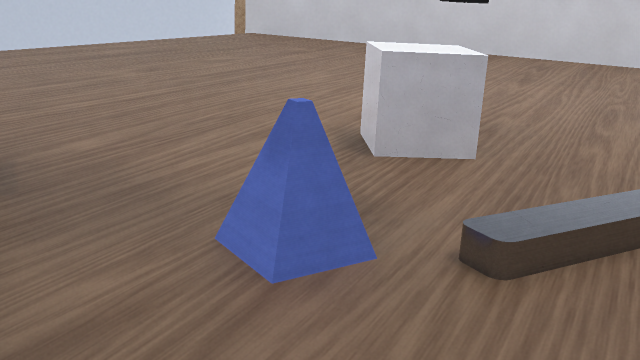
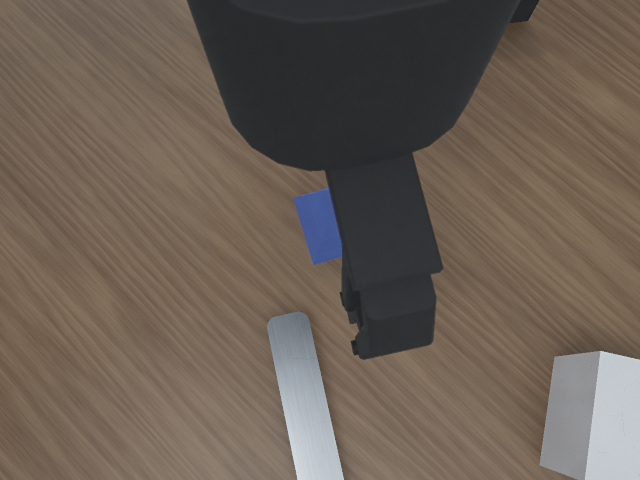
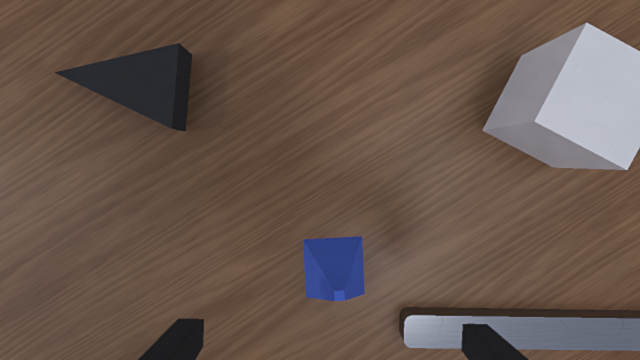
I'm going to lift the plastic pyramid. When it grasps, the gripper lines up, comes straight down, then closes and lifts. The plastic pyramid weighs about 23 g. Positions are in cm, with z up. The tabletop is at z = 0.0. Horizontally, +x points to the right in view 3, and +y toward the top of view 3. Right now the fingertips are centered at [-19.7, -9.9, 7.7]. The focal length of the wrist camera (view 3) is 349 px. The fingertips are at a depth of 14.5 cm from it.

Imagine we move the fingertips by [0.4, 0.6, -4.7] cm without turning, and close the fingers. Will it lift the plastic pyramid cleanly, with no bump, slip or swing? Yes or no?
Yes

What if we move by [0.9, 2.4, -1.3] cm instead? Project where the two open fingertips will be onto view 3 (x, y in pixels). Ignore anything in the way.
[231, 265] and [470, 270]

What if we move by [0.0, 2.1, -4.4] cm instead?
[229, 254] and [428, 258]

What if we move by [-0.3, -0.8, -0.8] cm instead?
[204, 341] and [447, 345]

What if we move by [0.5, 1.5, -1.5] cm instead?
[223, 284] and [458, 289]

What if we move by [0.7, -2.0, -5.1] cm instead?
[245, 322] and [435, 325]

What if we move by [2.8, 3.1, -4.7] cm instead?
[281, 233] and [476, 237]

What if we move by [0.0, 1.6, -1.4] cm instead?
[213, 281] and [449, 286]
